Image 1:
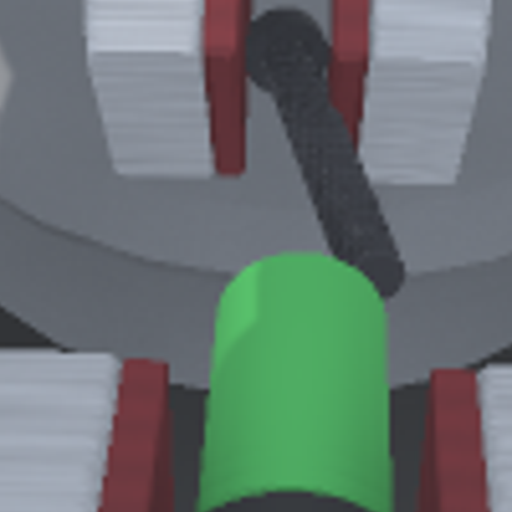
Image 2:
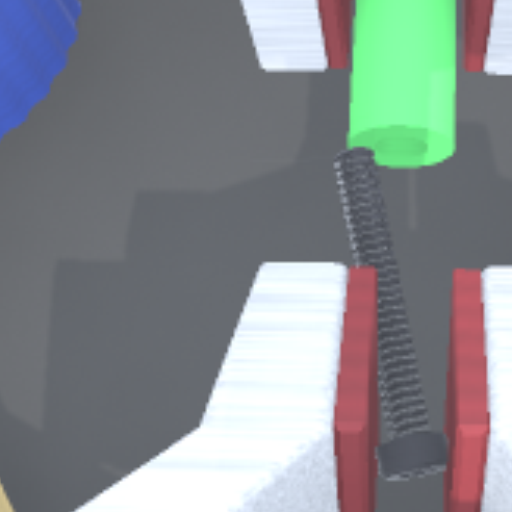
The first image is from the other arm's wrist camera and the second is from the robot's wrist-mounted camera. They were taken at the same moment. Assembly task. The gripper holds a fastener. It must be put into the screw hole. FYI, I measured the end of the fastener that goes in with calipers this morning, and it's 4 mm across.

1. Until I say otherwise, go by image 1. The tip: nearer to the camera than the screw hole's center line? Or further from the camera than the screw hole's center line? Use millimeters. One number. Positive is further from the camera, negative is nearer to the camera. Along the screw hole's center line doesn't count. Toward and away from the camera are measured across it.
-1.8
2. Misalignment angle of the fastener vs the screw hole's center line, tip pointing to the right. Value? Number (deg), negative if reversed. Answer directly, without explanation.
12
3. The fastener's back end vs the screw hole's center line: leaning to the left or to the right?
left
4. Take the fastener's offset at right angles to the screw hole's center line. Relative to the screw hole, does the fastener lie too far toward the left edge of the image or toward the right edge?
It lies too far toward the right edge.
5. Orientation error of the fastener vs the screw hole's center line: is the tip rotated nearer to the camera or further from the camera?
further
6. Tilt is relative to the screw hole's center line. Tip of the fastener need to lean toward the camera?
Yes
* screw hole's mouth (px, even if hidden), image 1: [301, 322]
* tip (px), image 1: [375, 280]
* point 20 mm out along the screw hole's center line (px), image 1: [306, 151]
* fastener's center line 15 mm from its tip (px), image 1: [322, 145]
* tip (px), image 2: [353, 155]
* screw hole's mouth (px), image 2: [401, 147]
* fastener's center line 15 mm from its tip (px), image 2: [384, 308]
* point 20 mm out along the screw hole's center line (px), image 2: [395, 354]
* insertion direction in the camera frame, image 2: [0.02, -0.99, 0.16]
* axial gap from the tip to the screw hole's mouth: 1.8 mm
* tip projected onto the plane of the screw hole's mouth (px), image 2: [354, 138]
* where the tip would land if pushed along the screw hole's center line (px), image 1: [375, 297]
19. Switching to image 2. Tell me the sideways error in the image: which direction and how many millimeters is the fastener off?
Left, 4.4 mm
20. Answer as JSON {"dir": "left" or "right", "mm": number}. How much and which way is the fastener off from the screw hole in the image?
{"dir": "left", "mm": 4.4}
